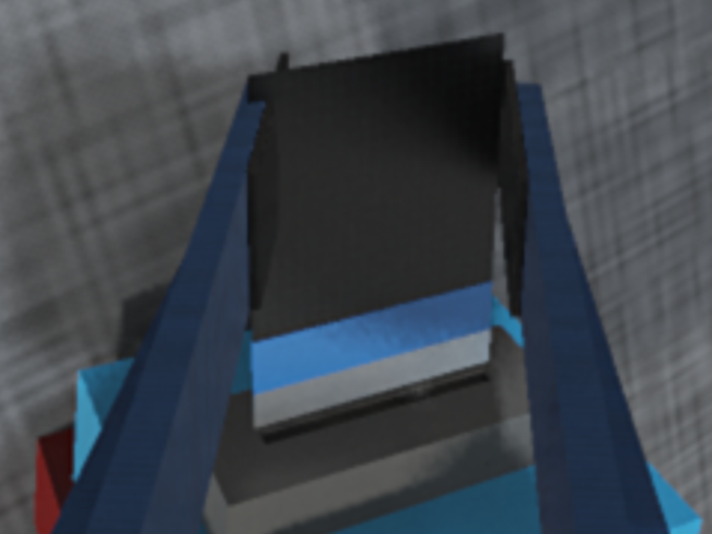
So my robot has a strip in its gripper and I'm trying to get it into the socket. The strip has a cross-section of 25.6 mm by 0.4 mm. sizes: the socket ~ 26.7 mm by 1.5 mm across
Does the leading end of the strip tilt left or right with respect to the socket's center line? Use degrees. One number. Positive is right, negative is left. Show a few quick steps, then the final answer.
Leading end at [375, 391]
30 mm back along its center line: [380, 133]
If it were straight, that would be at [406, 124]
The difference has a component of 25.1 px left
At about 10.42 px/mm, that's 25.1 / 10.42 = 2.4 mm
Its tail end leans asin(2.4 / 30) = 5° that way, so its leading end points right
So: 5

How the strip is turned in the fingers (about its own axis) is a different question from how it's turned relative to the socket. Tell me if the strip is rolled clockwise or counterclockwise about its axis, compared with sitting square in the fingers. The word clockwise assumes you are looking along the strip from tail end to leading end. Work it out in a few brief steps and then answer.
Across its leading end, its midline runs from [260, 424] to [482, 361]
Square in the fingers, that would run from [257, 388] to [493, 395]
So it's rolled about 24° counterclockwise
So: Counterclockwise

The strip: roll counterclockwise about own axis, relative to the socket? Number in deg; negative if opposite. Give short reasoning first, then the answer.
Across its leading end, its midline runs from [260, 424] to [482, 361]
Matched to the socket, that would run from [264, 433] to [476, 353]
So it's rolled about 6° clockwise
So: -6

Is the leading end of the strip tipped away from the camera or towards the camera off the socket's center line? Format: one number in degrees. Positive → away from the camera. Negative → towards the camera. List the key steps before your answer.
Leading end at [375, 391]
30 mm back along its center line: [380, 133]
If it were straight, that would be at [406, 124]
The difference has a component of 9.9 px towards the camera
At about 4.81 px/mm, that's 9.9 / 4.81 = 2.1 mm
Its tail end leans asin(2.1 / 30) = 4° that way, so its leading end points away from the camera
So: 4

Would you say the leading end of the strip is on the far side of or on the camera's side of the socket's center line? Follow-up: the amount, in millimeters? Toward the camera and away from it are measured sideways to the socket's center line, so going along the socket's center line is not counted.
Camera's side, 3.4 mm

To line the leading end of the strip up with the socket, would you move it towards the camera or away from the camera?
Away
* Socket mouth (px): [381, 403]
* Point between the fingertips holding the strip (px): [395, 116]
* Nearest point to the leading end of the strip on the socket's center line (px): [385, 370]
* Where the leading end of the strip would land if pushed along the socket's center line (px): [371, 425]
